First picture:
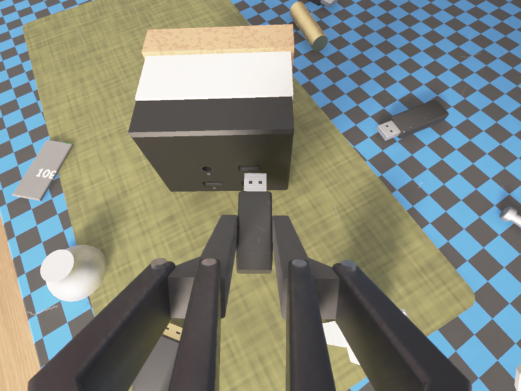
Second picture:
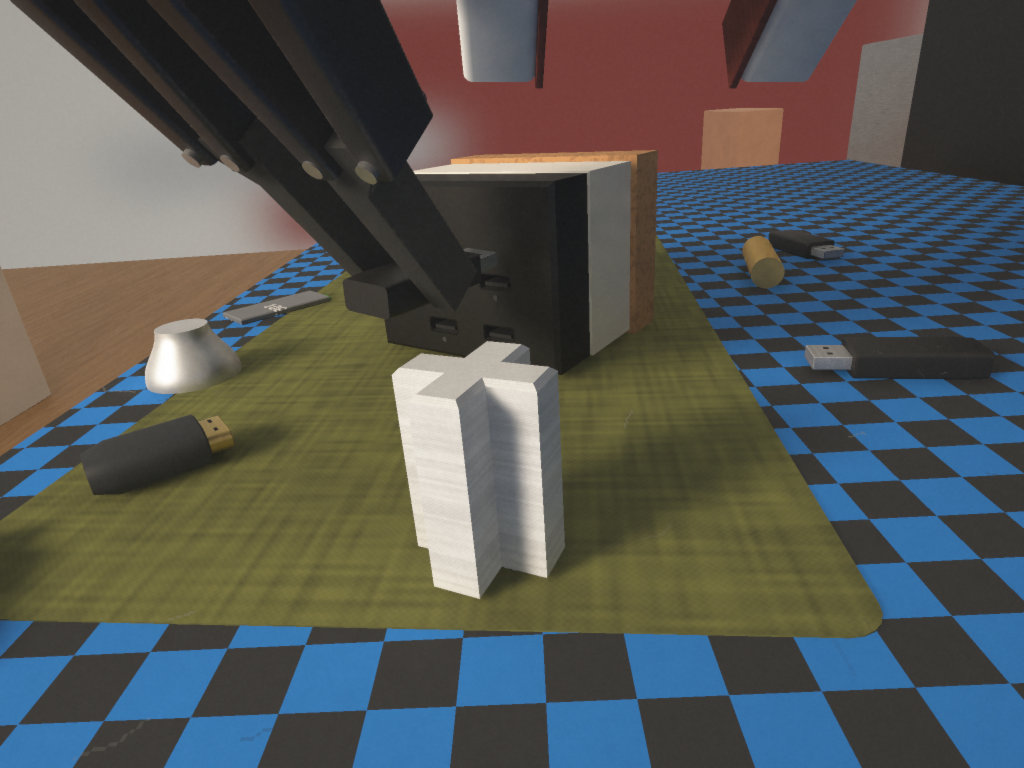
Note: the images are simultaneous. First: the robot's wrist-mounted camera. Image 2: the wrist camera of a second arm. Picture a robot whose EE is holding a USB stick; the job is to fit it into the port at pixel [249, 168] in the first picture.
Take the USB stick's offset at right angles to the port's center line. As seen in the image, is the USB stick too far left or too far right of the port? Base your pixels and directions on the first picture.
Too far right
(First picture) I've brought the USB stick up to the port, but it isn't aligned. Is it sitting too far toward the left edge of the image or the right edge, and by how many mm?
The right edge, 3.5 mm
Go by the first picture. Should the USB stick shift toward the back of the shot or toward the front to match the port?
Toward the back
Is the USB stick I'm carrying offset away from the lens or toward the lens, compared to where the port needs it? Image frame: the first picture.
It's offset toward the lens.
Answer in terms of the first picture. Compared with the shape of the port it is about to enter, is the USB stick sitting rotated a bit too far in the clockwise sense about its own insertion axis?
Yes
